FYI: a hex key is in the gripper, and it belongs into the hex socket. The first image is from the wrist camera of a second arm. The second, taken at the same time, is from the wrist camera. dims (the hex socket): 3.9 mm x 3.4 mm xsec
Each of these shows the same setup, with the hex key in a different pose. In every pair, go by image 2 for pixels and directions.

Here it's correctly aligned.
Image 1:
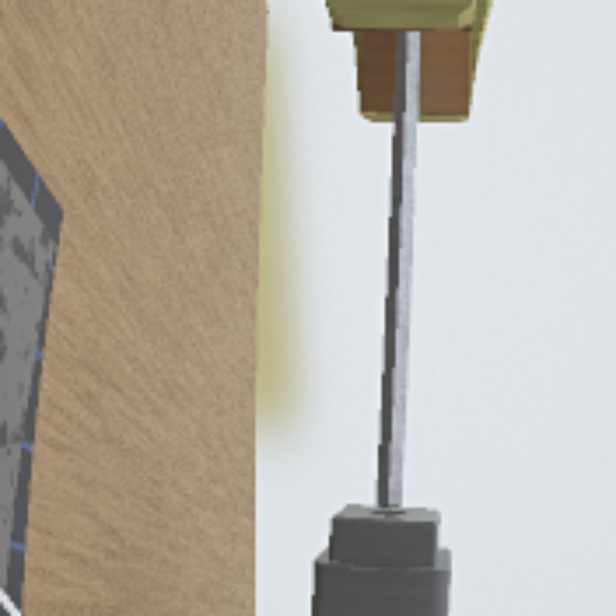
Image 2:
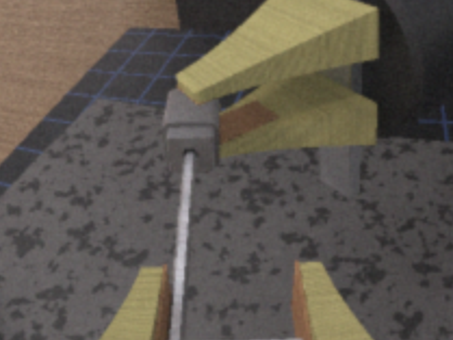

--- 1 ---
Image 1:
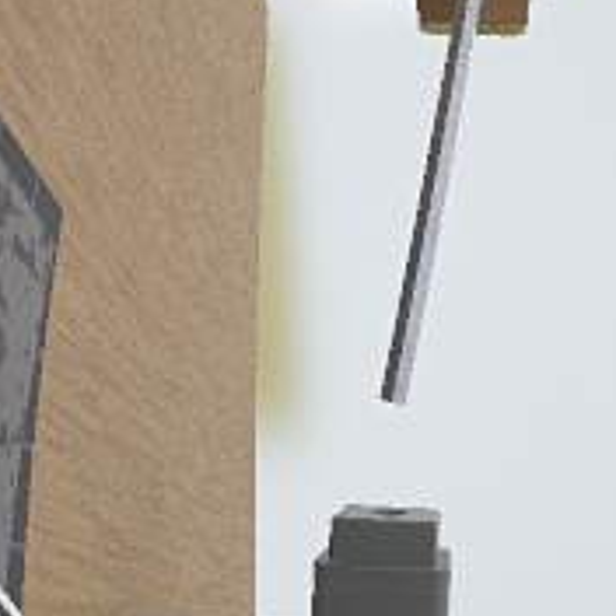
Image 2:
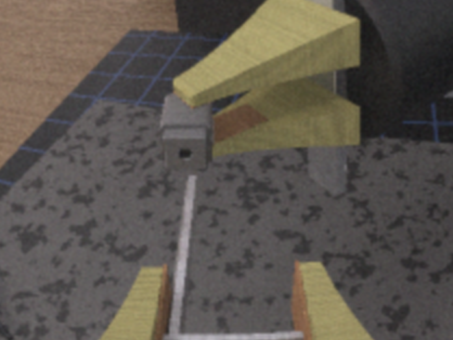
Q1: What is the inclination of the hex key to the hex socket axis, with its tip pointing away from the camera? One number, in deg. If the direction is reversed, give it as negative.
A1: +9
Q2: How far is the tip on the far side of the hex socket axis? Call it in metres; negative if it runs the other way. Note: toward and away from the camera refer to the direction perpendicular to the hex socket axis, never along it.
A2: -0.0004

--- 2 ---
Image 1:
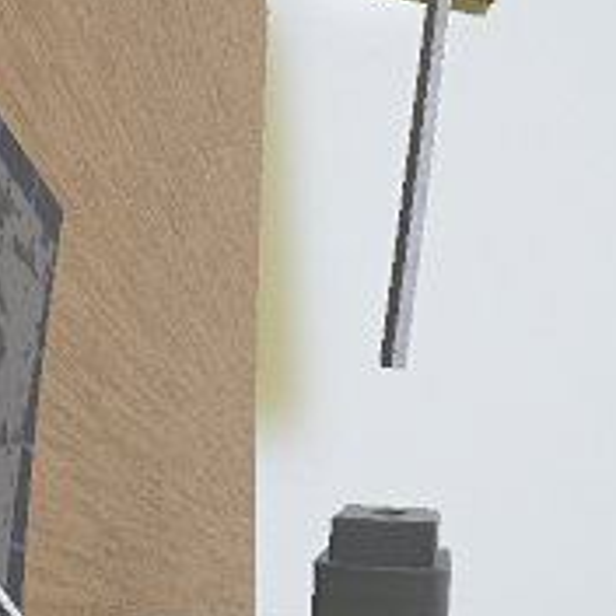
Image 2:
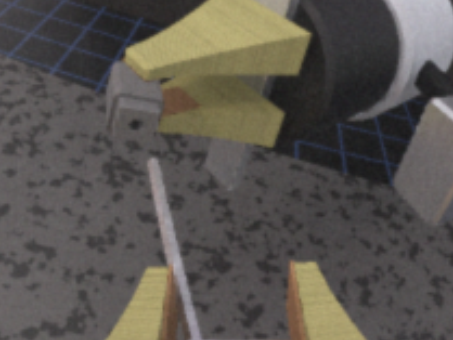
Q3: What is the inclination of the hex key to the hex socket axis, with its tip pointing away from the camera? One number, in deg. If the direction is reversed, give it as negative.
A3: +5
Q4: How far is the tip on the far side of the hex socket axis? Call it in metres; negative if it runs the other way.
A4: +0.0012

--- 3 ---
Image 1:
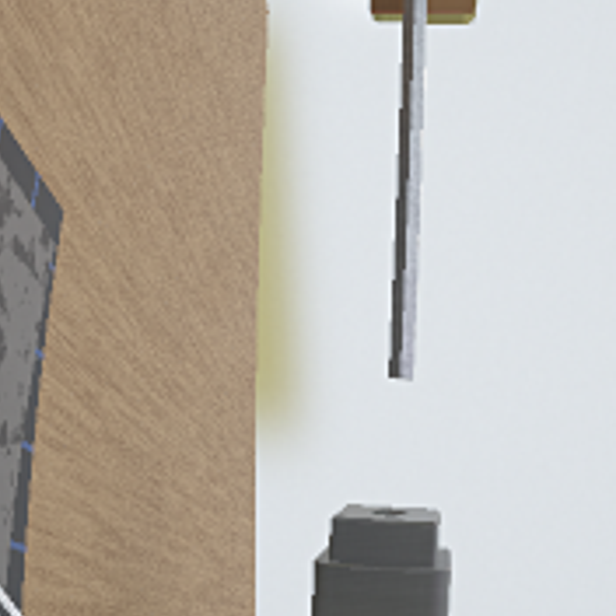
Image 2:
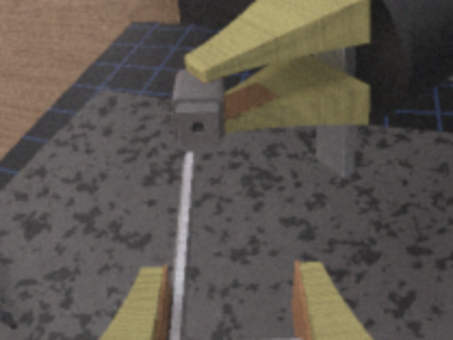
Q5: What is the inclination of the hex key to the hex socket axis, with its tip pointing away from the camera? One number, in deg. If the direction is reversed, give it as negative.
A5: 0
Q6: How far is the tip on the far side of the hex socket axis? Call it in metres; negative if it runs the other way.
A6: -0.0004
